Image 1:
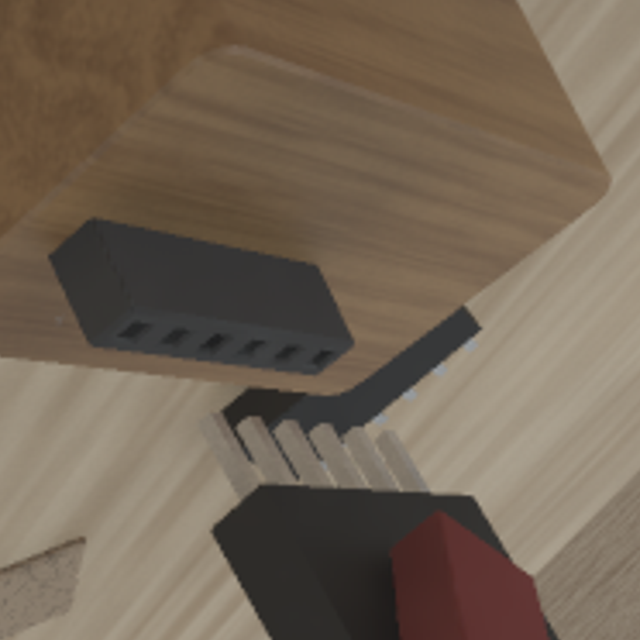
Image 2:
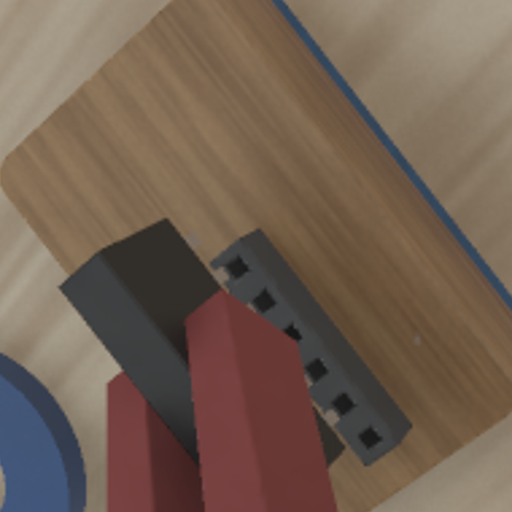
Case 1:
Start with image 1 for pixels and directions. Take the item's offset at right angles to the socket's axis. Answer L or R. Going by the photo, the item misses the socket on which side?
R
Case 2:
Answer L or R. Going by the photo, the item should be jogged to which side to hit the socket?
L
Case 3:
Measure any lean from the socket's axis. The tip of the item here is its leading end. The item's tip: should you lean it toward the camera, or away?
toward
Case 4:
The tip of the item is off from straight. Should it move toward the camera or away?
toward
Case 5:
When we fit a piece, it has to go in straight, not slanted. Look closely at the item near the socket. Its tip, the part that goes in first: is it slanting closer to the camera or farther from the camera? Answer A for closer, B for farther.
B
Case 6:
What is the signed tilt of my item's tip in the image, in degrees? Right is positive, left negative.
-4°
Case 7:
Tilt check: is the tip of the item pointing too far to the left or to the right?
left
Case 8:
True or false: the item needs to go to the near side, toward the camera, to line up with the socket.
True
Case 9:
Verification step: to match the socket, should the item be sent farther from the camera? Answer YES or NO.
NO
